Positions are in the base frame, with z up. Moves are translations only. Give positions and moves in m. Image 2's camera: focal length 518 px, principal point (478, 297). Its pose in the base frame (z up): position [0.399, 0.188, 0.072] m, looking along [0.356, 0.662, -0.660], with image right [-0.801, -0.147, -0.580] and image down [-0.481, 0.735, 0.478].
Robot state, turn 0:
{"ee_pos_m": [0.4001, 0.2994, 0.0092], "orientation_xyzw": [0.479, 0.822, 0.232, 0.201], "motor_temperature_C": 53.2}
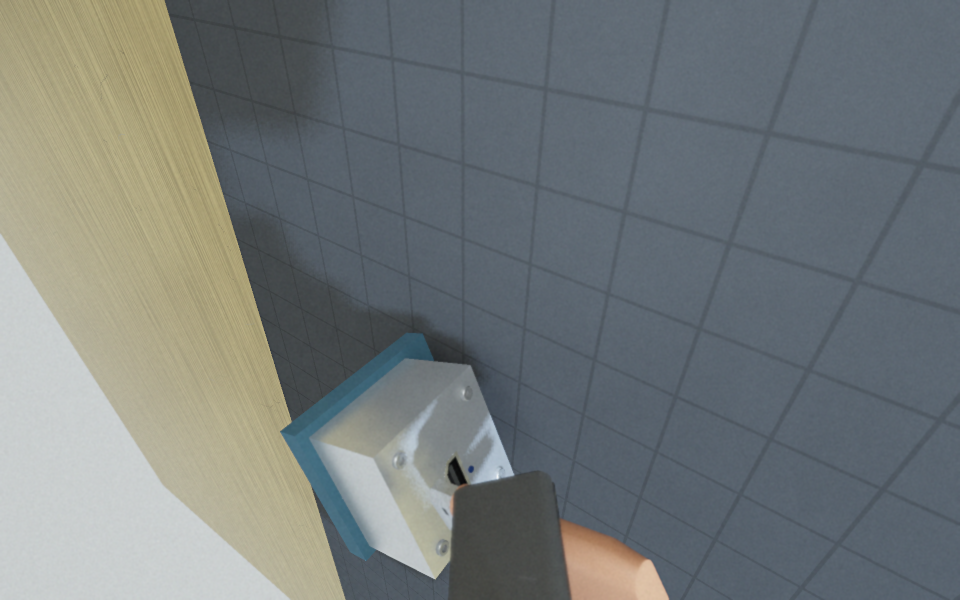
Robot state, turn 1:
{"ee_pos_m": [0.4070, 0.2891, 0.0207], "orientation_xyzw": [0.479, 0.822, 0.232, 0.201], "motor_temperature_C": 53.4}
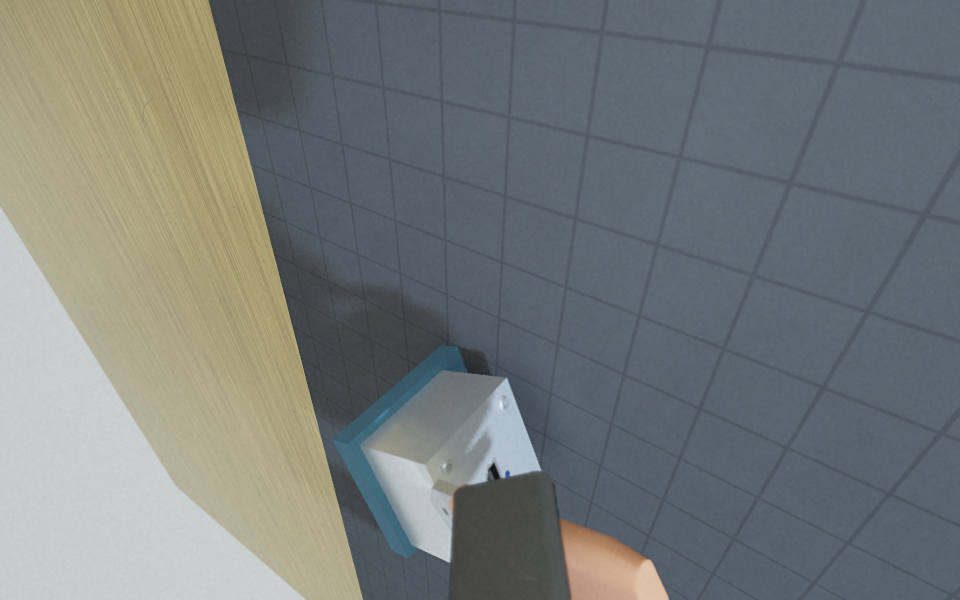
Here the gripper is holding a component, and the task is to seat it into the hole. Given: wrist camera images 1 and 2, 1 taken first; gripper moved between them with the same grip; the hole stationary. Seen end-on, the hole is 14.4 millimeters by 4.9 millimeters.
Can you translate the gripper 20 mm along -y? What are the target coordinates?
[0.4070, 0.2691, 0.0207]

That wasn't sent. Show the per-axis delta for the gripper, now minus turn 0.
[0.0069, -0.0103, 0.0115]

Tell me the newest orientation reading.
[0.479, 0.822, 0.232, 0.201]
